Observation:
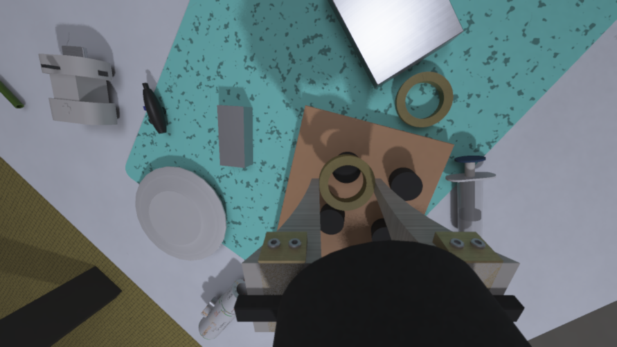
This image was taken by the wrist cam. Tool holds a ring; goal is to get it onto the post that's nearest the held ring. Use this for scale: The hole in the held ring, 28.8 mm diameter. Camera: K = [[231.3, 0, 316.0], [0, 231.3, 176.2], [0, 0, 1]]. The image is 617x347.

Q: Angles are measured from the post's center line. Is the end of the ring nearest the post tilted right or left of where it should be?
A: left
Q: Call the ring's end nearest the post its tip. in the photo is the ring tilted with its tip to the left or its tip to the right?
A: left
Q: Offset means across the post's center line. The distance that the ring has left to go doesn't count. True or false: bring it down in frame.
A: False
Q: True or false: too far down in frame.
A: True
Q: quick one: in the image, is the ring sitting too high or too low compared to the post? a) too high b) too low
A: b
